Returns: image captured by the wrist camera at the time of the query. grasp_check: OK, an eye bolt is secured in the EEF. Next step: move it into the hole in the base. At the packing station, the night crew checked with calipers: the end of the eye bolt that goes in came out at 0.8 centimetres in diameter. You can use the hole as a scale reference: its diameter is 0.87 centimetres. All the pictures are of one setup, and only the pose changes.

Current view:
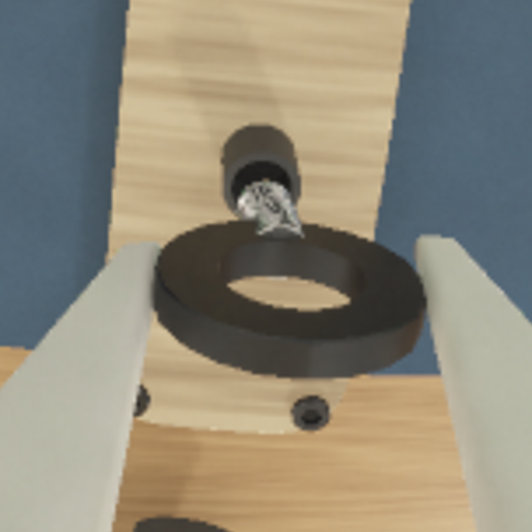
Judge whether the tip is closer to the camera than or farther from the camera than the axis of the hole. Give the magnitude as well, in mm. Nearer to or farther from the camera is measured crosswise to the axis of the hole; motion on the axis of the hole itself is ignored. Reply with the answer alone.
closer, 0.1 mm
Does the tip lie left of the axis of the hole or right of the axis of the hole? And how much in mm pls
right, 0.2 mm
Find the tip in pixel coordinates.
[265, 205]
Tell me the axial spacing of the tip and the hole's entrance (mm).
6.2 mm

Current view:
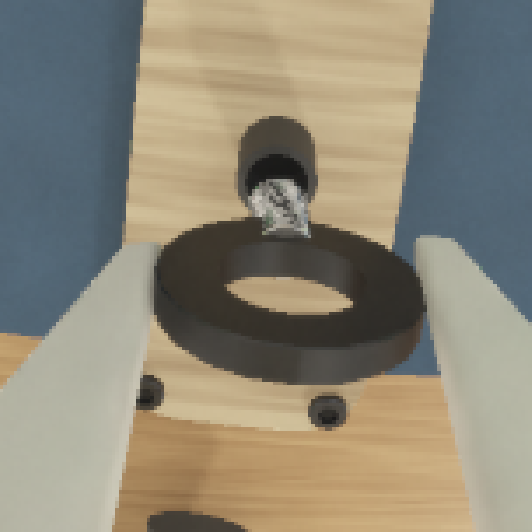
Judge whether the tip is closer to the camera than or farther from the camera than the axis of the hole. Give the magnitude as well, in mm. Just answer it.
farther, 1.7 mm
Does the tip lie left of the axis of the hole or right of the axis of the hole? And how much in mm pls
right, 0.1 mm
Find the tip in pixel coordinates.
[277, 202]
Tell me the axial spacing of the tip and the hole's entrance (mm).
2.9 mm

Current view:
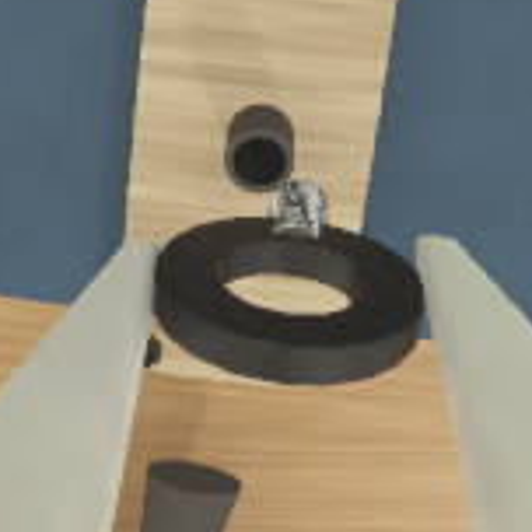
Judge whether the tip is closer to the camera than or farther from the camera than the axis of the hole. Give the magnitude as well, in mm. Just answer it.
closer, 5.1 mm
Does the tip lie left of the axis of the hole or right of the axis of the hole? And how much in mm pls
right, 5.8 mm
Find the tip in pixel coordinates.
[298, 203]
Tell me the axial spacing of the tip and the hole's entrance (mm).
26.4 mm

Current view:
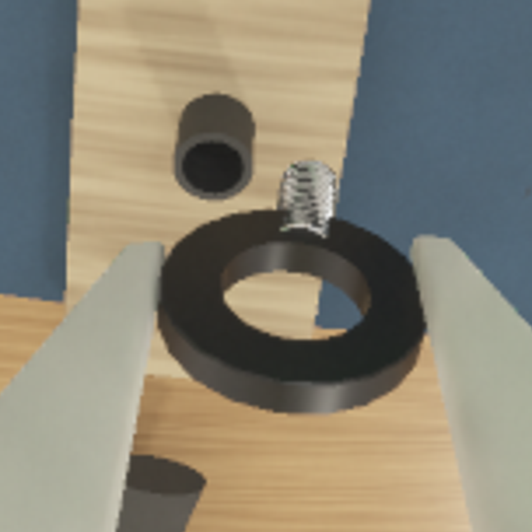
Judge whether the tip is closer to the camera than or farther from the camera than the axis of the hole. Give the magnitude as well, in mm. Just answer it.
closer, 0.7 mm
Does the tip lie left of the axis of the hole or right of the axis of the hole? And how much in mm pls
right, 13.3 mm
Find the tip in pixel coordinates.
[309, 182]
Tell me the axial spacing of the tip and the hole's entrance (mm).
4.4 mm

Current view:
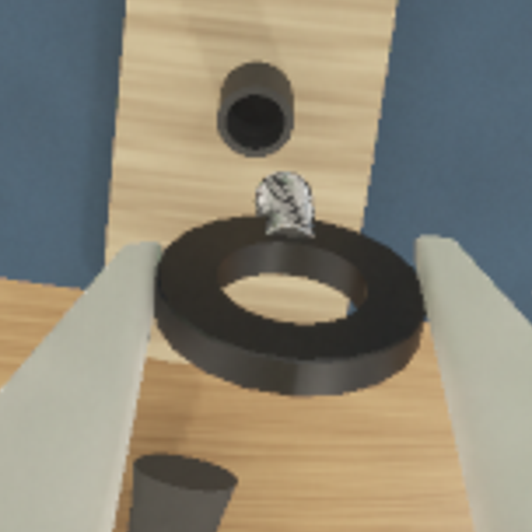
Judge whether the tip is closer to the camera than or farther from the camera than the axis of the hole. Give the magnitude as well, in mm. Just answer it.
farther, 5.4 mm
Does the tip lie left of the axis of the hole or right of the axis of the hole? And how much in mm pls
right, 4.2 mm
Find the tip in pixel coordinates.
[283, 195]
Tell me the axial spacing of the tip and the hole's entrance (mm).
13.4 mm

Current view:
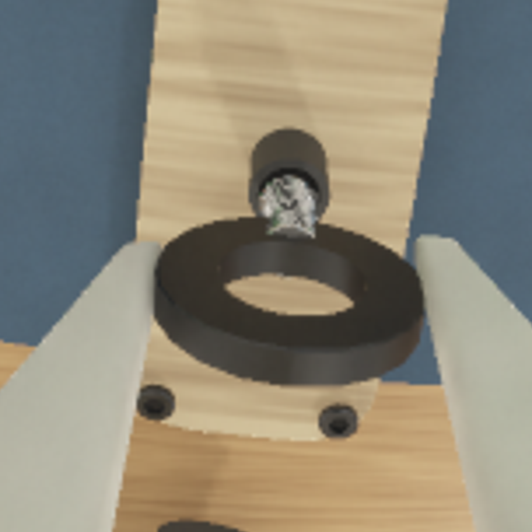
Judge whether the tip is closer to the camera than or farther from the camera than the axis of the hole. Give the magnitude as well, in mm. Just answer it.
closer, 0.2 mm
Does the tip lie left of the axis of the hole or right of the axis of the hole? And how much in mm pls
left, 0.2 mm
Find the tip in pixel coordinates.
[288, 201]
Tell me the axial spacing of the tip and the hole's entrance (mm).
2.4 mm

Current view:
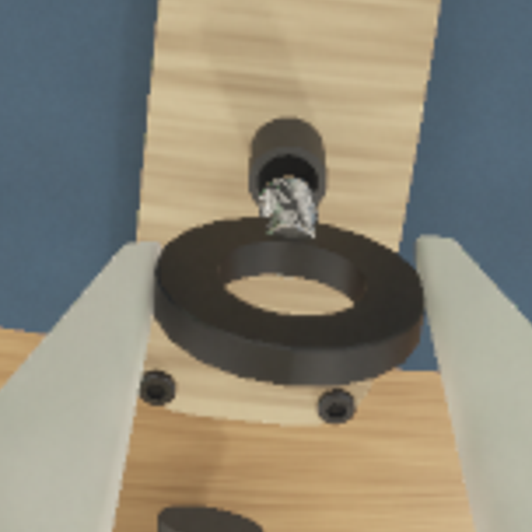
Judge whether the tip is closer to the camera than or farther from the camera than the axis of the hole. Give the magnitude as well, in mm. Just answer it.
0.0 mm
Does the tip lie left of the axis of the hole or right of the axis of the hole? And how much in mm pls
0.0 mm
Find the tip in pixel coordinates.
[288, 201]
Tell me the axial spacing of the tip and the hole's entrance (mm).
6.5 mm
